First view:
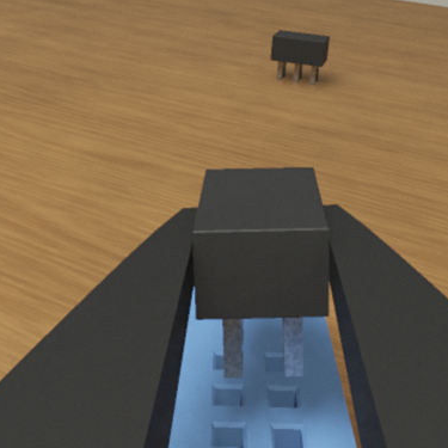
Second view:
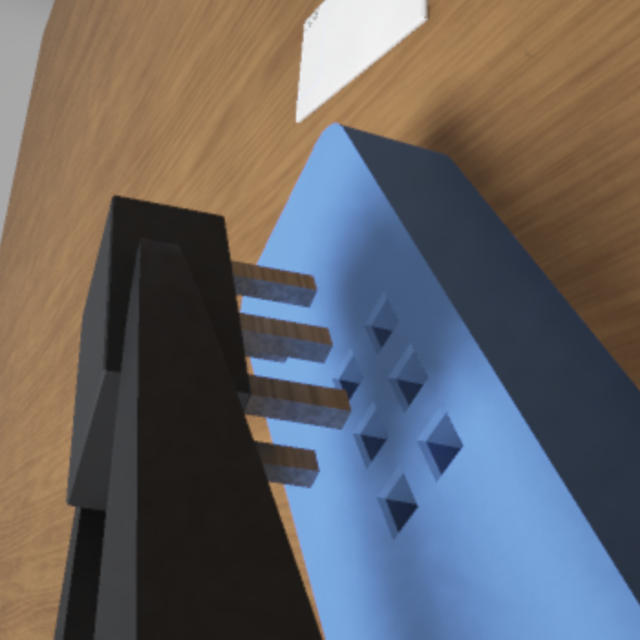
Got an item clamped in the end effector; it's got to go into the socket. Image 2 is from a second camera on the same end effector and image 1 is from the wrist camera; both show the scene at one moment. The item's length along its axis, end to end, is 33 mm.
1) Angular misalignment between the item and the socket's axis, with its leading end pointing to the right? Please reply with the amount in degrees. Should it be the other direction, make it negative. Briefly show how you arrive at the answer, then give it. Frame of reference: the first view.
Leading end at [262, 339]
30 mm back along its center line: [260, 208]
If it were straight, that would be at [275, 212]
The difference has a component of 15.0 px to the left
At about 4.84 px/mm, that's 15.0 / 4.84 = 3.1 mm
Its back end leans asin(3.1 / 30) = 6° that way, so its leading end points to the right
So: 6

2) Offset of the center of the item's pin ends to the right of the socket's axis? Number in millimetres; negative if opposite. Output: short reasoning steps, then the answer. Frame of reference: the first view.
Leading end at [262, 339], socket at [256, 395]
Gap along the axis ≈ 11.8 mm
Pushed straight in, it lands at [258, 386]
Its miss has a component of 1.0 px to the right
Scale that way ≈ 4.58 px/mm
Offset = 1.0 / 4.58 = 0.2 mm
So: 0.2

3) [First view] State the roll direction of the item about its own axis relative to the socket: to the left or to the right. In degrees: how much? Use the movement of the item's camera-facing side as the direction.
left, 3 degrees

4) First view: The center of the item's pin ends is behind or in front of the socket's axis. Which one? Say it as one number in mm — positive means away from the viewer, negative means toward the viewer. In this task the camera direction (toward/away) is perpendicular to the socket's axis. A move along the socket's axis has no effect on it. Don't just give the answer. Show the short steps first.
The first view: leading end at [262, 339], socket at [256, 395]
The second view: leading end at [312, 375], socket at [388, 407]
Let g be the gap along the axis, d the offset away from the first view's camera, and s the offset to the right in the first view
s ≈ 0.2 mm
In the first view it looks 11.2 mm out along the axis: 0.79 g + 0.61 d = 11.2
In the second view it looks -2.3 mm across the axis (down is positive): -0.73 d - 0.69 s = -2.3
Solving: g = 11.9 mm, d = 3.0 mm
So: 3.0

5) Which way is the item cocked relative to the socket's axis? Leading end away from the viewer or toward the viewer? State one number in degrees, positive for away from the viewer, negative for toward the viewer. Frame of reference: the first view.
-3

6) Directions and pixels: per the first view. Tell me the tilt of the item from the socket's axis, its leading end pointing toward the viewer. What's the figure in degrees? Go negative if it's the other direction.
3

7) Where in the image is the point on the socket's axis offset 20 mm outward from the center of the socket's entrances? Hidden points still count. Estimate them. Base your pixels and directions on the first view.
[264, 313]

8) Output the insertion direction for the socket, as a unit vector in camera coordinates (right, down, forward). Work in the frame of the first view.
[-0.09, 0.96, 0.26]

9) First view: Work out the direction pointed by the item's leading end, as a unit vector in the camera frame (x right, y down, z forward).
[0.01, 0.98, 0.20]

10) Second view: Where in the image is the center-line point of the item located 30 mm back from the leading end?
[111, 341]

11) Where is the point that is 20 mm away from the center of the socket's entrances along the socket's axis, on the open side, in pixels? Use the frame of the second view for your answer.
[263, 381]

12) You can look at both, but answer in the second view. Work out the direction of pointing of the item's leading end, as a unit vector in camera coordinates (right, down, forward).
[0.98, 0.19, 0.12]

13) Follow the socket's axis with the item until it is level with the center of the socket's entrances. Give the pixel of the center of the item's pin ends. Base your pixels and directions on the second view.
[383, 390]

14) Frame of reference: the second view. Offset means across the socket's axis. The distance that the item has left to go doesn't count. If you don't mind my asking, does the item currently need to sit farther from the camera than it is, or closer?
closer

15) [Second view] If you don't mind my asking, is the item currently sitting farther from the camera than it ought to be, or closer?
farther

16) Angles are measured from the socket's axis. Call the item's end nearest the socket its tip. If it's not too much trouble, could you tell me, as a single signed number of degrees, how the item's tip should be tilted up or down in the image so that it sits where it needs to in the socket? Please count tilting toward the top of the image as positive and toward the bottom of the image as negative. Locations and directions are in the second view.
-2°

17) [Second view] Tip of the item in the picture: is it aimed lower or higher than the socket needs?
higher
